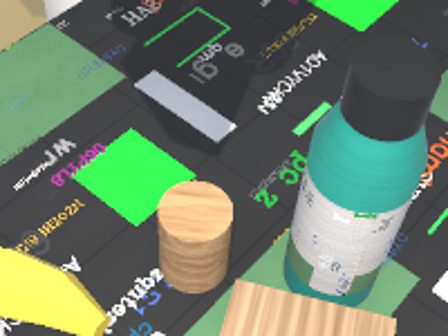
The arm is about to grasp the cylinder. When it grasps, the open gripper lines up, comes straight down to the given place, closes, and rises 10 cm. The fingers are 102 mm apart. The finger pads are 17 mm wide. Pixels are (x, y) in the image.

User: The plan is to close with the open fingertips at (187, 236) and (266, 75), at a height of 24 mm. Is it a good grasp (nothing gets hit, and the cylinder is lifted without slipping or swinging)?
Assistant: No.
